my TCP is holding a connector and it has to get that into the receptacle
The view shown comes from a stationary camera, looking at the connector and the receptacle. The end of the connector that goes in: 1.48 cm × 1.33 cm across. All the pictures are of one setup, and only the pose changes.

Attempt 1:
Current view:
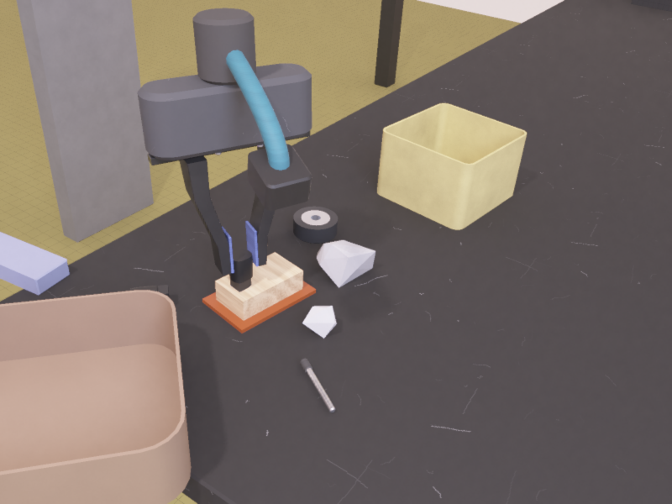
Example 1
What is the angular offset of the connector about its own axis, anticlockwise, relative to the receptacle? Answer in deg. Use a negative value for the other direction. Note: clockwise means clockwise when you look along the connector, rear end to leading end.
0
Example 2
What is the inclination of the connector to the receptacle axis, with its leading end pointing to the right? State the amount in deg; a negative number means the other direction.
0
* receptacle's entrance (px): (241, 285)

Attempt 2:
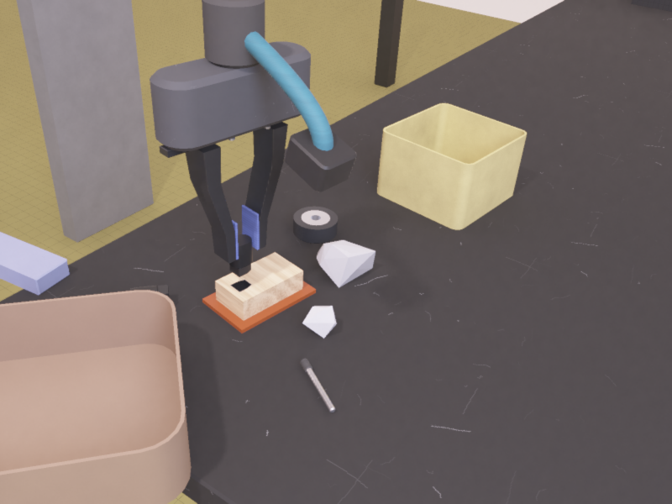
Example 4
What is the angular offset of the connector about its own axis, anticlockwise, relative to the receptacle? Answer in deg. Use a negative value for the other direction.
0
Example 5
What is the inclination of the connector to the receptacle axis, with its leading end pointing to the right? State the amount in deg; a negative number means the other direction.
0
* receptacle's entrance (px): (241, 285)

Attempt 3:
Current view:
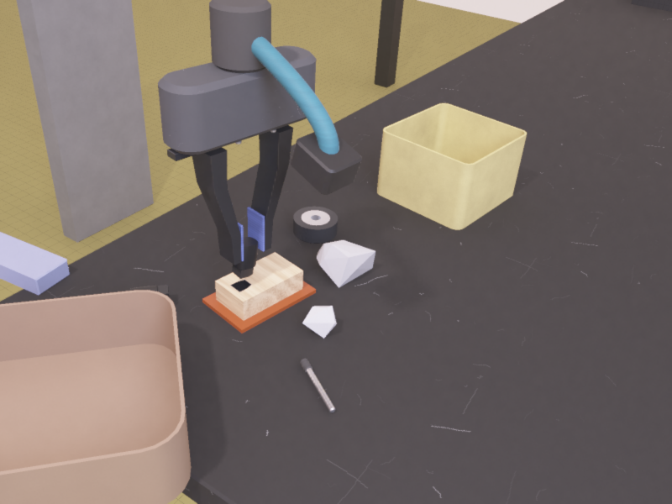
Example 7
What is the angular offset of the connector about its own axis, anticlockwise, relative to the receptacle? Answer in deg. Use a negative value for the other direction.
-5
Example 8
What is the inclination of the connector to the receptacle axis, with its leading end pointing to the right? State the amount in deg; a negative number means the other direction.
-7
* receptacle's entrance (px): (241, 285)

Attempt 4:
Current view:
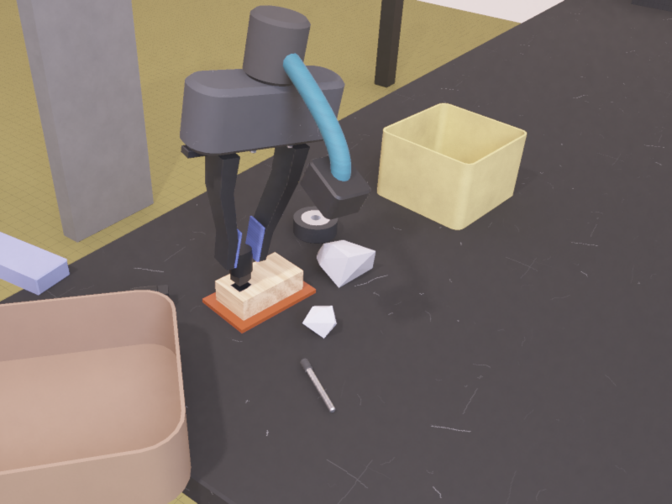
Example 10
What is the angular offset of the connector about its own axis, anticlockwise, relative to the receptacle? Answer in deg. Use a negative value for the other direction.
0
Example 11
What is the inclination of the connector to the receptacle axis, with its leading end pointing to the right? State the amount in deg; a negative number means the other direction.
0
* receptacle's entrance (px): (241, 285)

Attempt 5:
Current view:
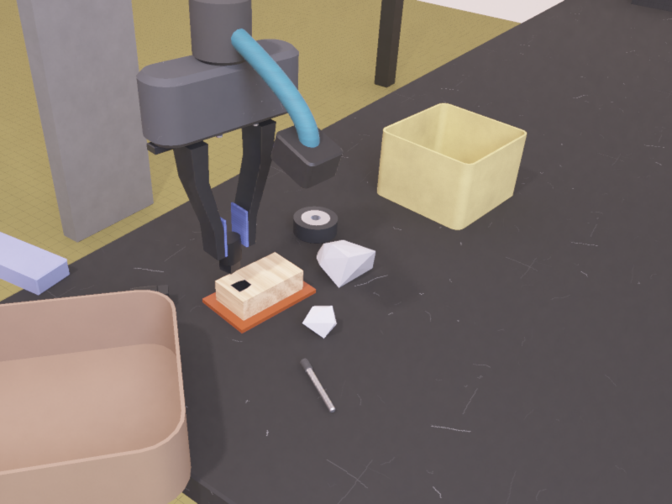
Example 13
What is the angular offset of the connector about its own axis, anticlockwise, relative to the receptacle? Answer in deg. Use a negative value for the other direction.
12
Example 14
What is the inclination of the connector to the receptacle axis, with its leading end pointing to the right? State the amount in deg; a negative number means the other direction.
0
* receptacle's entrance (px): (241, 285)

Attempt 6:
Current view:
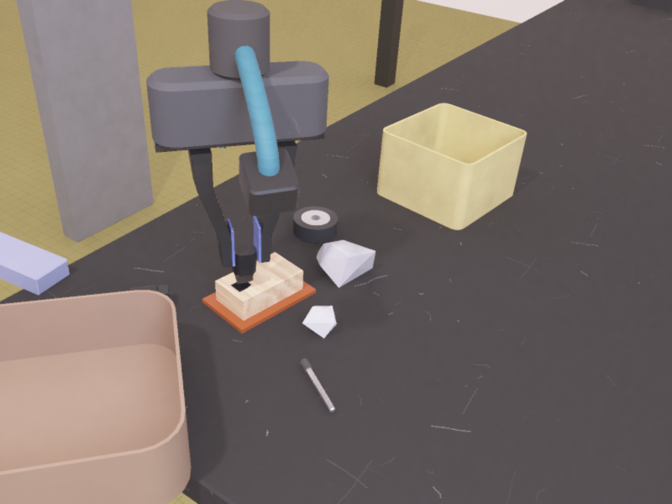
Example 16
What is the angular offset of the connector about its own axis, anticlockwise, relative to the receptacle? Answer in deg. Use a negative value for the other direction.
-27
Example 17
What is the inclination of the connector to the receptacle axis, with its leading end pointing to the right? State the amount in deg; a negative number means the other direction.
-3
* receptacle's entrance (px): (241, 285)

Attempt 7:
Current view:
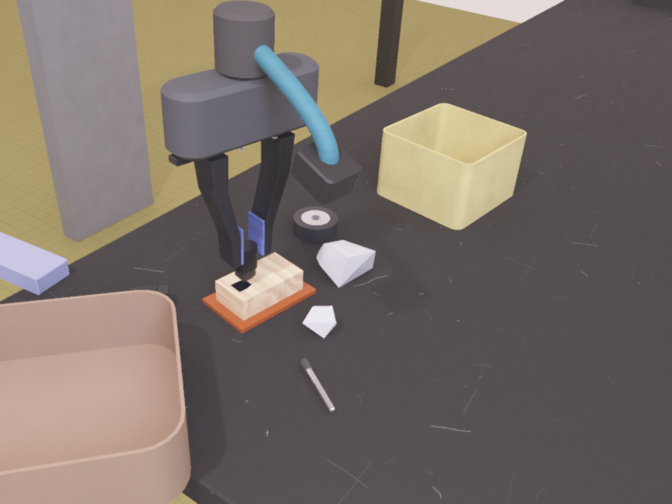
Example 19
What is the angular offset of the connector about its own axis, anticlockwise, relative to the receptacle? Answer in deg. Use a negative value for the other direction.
0
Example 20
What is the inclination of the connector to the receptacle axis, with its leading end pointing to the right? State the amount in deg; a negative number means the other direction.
-1
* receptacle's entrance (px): (241, 285)
